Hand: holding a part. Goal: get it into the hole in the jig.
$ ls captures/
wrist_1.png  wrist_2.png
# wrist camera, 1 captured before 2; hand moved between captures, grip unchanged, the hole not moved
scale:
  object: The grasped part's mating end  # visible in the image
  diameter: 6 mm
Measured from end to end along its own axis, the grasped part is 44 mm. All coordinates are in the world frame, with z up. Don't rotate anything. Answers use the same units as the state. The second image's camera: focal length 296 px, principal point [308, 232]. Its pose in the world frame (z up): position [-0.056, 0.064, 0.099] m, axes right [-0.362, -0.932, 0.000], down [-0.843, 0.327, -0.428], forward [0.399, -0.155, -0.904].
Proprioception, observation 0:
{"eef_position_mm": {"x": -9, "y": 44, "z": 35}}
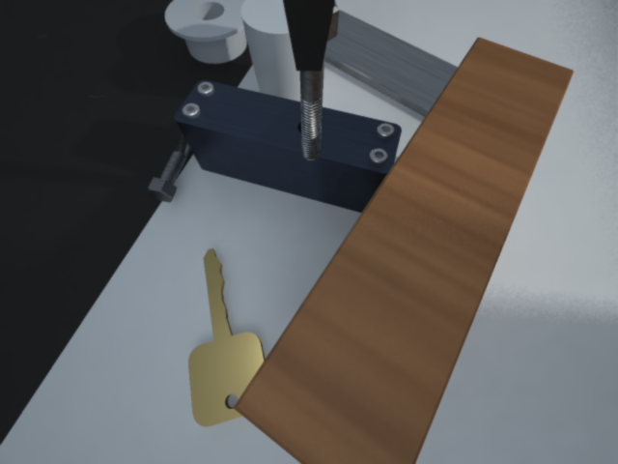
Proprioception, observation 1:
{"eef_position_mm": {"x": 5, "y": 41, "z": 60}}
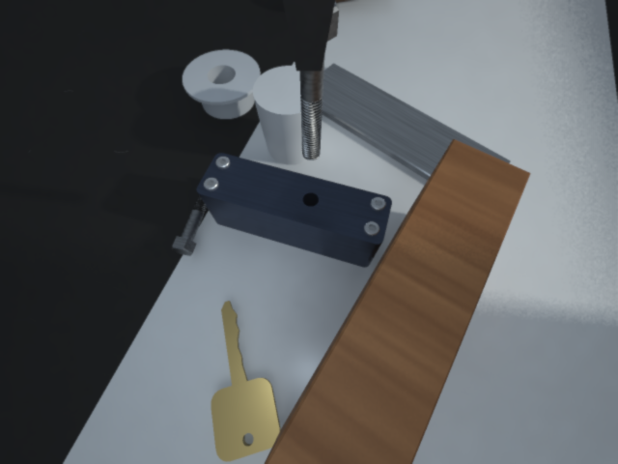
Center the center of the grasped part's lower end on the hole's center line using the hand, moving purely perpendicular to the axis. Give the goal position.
{"x": 5, "y": 41, "z": 60}
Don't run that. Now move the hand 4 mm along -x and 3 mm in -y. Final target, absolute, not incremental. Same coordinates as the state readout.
{"x": 1, "y": 38, "z": 60}
